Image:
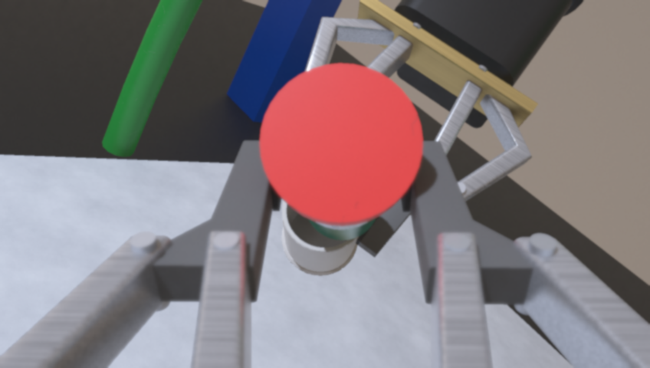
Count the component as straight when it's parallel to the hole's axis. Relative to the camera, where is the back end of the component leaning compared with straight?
Toward the camera

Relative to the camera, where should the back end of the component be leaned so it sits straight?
Away from the camera

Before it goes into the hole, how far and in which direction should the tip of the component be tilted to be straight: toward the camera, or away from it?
10° toward the camera

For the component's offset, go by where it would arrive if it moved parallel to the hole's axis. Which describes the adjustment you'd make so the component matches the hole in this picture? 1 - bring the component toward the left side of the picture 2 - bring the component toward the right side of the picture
1

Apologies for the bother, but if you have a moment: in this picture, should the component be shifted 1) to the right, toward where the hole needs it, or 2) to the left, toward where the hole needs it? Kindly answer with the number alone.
2

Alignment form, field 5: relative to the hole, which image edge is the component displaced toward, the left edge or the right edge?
Right edge

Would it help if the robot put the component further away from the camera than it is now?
No

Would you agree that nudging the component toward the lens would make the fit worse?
No

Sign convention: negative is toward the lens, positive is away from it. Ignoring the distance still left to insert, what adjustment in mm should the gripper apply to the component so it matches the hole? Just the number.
-1.4

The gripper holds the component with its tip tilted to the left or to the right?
The tip is tilted to the right.

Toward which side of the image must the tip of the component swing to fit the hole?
Left
